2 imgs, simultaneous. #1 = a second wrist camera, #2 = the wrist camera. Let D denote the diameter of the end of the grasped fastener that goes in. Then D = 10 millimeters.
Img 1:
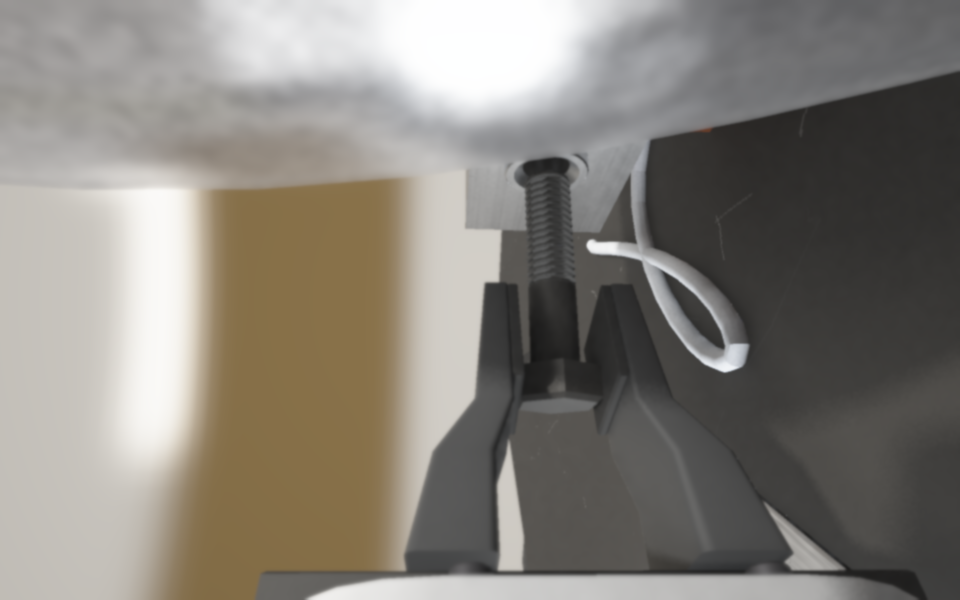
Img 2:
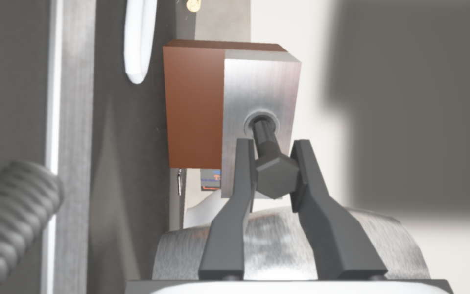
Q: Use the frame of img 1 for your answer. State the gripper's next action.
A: It's lined up and straight, so guide it straight in.
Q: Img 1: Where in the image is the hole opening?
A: (546, 174)
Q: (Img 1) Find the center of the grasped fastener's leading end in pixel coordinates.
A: (547, 182)
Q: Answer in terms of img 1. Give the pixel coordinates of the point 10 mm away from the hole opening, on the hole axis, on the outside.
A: (548, 215)
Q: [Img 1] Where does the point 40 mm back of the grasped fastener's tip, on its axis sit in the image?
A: (555, 361)
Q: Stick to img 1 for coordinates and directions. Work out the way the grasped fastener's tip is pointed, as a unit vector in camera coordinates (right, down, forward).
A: [0.00, -0.94, 0.35]
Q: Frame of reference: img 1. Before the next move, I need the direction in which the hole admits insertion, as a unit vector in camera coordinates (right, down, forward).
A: [0.00, -0.94, 0.35]
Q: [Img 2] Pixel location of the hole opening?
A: (261, 127)
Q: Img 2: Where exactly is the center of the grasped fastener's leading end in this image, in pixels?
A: (262, 129)
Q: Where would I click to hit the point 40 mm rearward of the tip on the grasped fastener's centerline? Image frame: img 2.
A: (273, 168)
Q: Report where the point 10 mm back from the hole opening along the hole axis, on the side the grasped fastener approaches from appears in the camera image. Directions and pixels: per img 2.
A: (264, 135)
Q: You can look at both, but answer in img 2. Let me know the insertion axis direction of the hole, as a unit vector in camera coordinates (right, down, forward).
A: [-0.03, -0.43, 0.90]
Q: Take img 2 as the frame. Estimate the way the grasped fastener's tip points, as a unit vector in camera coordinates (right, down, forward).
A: [-0.03, -0.43, 0.90]
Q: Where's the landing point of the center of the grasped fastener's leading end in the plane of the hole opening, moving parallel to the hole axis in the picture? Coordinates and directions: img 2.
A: (261, 127)
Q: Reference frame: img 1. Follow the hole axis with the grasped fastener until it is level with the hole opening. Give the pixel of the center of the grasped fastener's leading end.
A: (546, 175)
